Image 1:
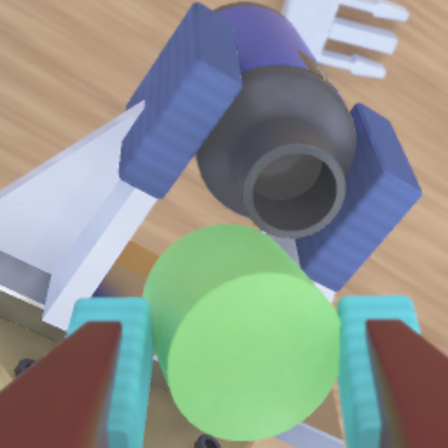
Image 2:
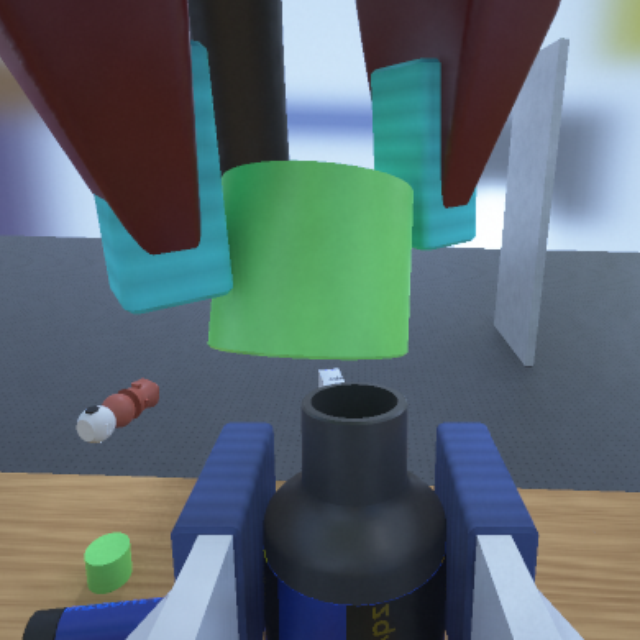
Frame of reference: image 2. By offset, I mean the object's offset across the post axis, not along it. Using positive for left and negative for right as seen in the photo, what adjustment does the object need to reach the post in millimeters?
-5.6 mm
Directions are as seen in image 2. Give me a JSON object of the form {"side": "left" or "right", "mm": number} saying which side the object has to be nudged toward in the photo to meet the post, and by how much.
{"side": "right", "mm": 5.6}
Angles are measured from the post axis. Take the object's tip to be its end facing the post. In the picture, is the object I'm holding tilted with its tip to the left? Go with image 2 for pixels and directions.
Yes
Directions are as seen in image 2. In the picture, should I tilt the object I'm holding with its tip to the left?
No
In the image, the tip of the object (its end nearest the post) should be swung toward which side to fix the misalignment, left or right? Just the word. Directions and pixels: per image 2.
right
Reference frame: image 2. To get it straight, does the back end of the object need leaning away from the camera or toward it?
Toward the camera
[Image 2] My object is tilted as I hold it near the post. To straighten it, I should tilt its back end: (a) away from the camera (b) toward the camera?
b
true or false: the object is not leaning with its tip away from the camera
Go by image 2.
true
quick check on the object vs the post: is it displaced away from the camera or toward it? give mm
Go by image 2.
toward the camera, 14.5 mm
